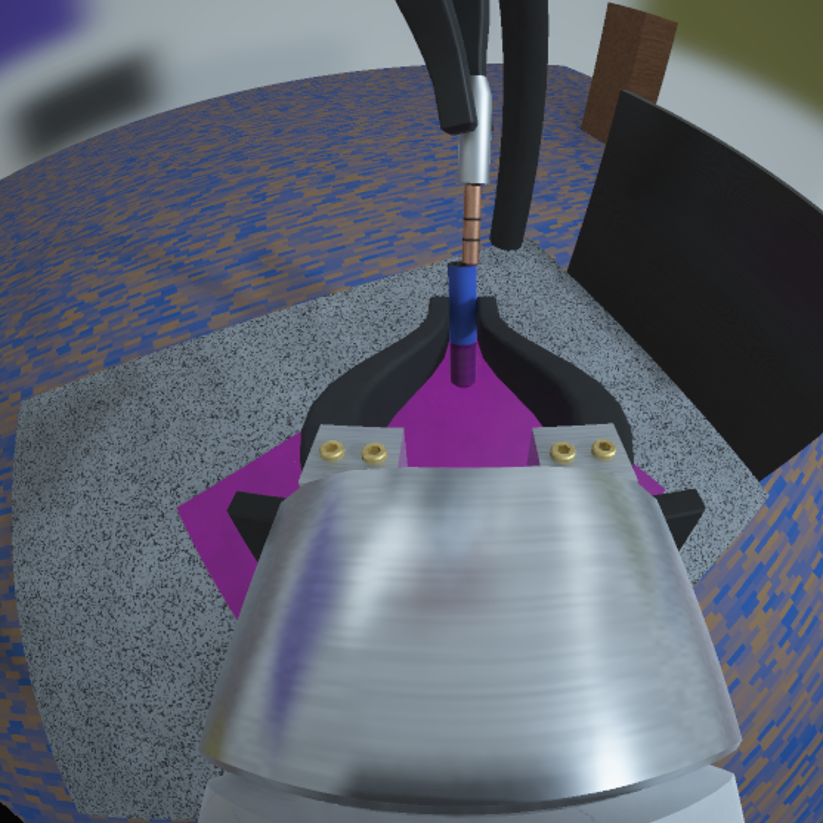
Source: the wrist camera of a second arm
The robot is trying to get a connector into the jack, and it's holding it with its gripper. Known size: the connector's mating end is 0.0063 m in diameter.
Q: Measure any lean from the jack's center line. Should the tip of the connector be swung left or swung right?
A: It should be swung right.
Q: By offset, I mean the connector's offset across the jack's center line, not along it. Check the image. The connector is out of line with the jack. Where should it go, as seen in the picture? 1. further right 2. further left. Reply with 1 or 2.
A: 2
